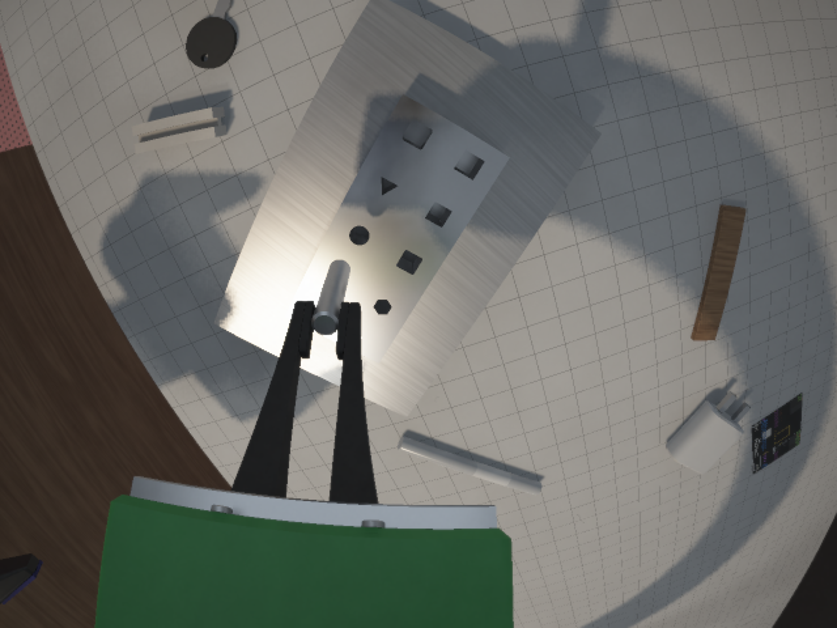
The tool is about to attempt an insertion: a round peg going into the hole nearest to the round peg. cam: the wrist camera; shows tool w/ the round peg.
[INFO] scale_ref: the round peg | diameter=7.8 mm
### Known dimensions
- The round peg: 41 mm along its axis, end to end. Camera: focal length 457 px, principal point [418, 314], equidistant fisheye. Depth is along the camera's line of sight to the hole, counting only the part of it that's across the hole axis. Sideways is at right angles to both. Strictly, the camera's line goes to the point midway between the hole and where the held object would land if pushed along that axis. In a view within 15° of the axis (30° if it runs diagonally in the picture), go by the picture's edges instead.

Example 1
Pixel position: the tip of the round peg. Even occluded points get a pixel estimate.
[340, 268]

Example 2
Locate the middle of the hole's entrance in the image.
[359, 235]

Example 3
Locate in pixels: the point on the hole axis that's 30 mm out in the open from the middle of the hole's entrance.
[349, 259]

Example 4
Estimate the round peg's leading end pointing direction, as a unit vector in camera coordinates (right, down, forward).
[-0.05, -0.46, 0.88]

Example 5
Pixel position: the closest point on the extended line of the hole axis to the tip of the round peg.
[350, 257]

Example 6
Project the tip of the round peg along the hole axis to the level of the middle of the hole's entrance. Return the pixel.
[350, 245]

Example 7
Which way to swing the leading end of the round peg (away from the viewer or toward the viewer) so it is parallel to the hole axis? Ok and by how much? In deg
Away, 1°

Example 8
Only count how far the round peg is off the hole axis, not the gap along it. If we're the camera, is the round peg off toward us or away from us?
away from us

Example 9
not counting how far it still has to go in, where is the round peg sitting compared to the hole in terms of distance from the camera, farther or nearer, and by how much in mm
farther, 5.5 mm

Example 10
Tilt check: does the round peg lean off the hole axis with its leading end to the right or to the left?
Left
